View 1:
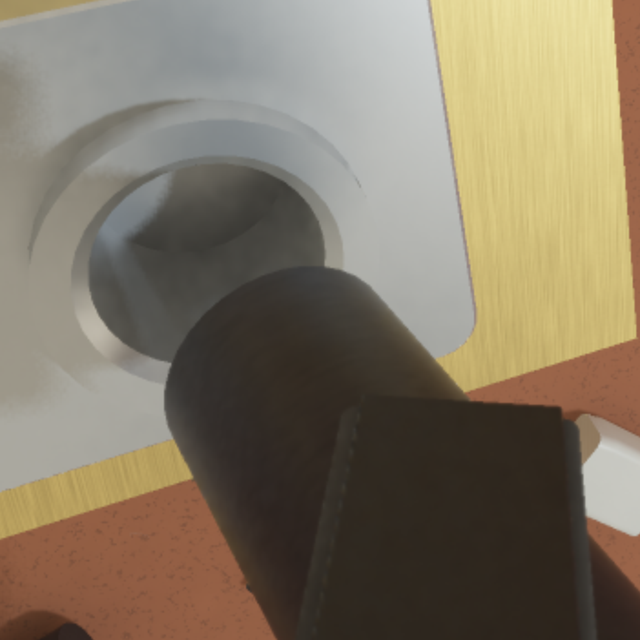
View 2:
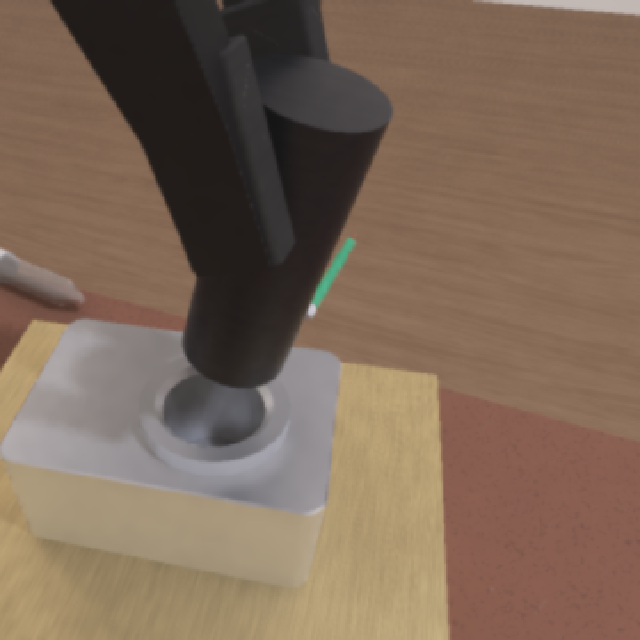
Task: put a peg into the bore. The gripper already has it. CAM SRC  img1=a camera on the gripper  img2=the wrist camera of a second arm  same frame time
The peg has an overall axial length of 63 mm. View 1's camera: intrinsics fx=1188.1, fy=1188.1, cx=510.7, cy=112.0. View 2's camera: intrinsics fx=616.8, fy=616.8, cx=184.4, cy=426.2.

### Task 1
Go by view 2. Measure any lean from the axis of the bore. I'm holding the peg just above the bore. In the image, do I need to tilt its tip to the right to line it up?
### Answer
Yes
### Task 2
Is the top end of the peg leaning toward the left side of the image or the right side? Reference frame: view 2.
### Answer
Right side
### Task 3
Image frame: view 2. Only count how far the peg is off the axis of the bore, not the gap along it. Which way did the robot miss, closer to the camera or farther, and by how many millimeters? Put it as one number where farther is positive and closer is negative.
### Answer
-1.9 mm
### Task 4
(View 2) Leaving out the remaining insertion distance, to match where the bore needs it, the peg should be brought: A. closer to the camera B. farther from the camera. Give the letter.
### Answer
B
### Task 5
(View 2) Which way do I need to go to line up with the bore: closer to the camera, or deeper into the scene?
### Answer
Deeper into the scene.
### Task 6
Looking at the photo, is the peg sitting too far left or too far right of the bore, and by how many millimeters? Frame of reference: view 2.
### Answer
Too far right, 4.9 mm
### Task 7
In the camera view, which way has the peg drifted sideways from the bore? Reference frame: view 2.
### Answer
To the right
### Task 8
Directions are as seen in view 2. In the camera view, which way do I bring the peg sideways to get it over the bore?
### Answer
To the left
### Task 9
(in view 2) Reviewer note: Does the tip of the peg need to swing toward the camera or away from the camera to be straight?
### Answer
The tip needs to swing 4° toward the camera.
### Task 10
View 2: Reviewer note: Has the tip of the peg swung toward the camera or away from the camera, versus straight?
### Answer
The tip has swung 4° away from the camera.
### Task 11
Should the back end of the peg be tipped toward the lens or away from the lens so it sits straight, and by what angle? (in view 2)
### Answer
Away from the lens, 4°
